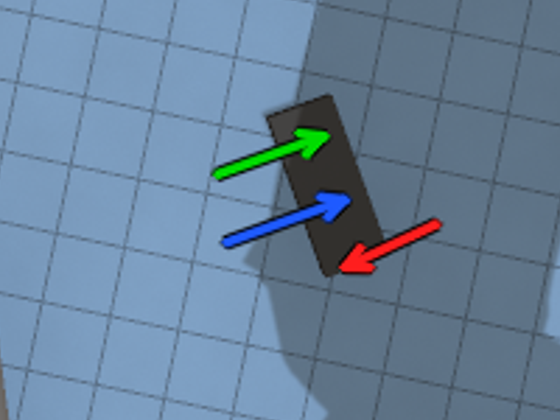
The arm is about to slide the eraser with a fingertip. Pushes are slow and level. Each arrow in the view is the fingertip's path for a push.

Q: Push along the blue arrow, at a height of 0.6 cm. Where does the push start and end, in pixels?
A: From [226, 242] to [345, 199]

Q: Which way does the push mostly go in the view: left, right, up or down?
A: right

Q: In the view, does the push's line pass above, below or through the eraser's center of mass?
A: Below it

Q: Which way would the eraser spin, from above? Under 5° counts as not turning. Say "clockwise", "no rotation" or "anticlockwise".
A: anticlockwise
